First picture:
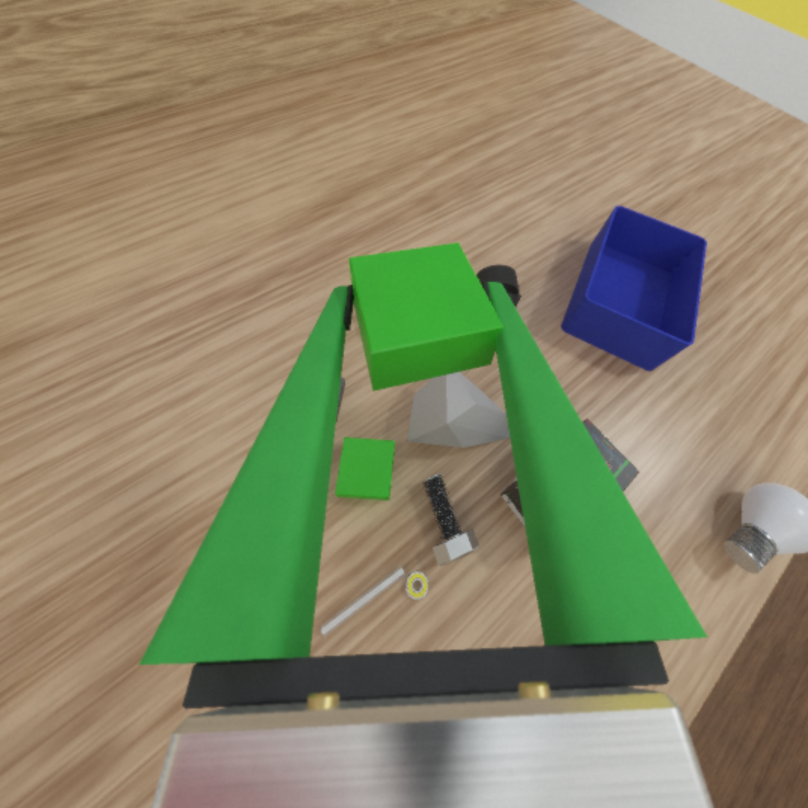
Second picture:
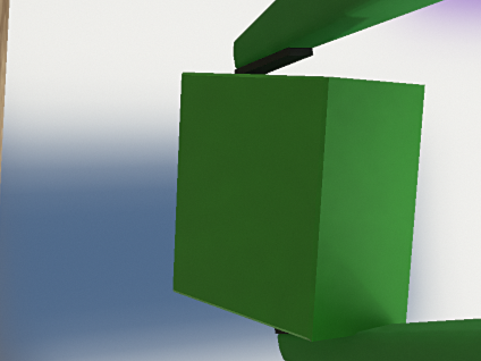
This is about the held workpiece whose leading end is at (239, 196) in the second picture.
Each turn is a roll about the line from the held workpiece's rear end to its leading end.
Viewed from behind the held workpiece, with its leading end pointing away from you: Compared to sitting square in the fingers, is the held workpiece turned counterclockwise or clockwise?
counterclockwise
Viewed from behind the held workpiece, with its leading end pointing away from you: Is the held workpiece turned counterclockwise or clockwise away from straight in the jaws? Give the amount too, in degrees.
counterclockwise, 14°
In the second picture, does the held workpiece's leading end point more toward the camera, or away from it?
toward
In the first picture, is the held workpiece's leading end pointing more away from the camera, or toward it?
away
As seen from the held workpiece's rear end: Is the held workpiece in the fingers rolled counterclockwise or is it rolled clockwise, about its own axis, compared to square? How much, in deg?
counterclockwise, 14°
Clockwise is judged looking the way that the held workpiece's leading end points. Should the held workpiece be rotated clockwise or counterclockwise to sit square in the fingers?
clockwise
